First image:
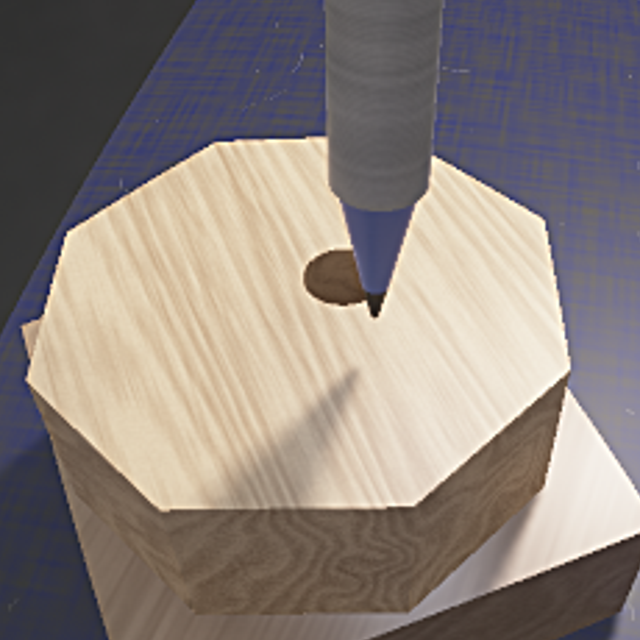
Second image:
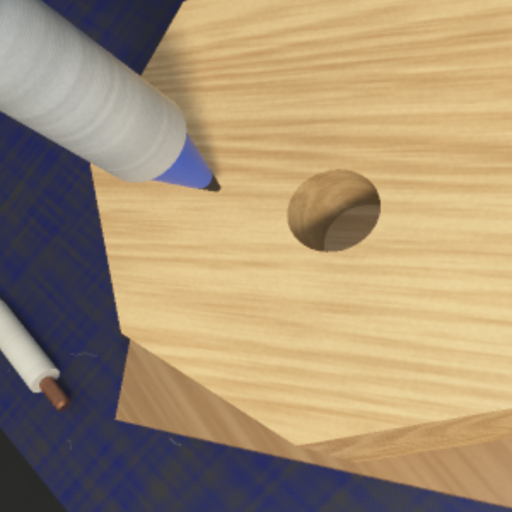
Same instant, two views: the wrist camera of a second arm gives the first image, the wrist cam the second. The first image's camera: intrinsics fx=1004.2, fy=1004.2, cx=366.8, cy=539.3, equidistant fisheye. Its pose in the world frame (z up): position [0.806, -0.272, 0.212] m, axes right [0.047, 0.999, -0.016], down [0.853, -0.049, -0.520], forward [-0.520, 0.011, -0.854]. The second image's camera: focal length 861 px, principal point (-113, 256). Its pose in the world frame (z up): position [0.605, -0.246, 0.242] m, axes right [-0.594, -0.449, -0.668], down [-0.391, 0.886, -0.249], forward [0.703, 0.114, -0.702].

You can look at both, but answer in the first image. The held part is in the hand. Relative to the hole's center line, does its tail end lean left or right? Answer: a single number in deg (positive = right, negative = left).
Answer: 2

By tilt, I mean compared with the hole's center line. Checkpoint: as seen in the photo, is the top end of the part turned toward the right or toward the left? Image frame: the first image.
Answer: right

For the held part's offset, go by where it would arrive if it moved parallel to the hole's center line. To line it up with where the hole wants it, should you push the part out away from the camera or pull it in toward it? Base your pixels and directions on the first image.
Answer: Push out

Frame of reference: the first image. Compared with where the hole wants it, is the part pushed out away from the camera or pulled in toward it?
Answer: Pulled in

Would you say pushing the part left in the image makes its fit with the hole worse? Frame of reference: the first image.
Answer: No

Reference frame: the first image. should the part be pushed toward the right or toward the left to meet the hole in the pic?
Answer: toward the left
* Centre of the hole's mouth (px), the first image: (344, 276)
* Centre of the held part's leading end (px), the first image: (374, 314)
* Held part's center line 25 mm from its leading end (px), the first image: (378, 201)
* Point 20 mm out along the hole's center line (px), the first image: (340, 193)
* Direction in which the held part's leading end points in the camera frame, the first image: [-0.01, 0.52, 0.86]
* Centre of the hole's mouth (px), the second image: (332, 210)
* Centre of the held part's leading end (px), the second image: (217, 188)
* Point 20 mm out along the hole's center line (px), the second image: (295, 175)
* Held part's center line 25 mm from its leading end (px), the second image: (155, 147)
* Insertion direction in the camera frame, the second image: [0.67, 0.25, 0.70]
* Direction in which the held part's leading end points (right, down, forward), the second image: [0.68, 0.22, 0.69]
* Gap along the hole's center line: 8 mm
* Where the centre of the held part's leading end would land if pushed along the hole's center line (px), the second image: (232, 199)
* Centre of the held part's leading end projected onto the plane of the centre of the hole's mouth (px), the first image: (375, 345)

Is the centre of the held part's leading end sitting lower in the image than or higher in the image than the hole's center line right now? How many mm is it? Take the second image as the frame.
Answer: 7 mm higher

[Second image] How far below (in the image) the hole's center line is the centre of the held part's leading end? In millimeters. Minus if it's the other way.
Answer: -7
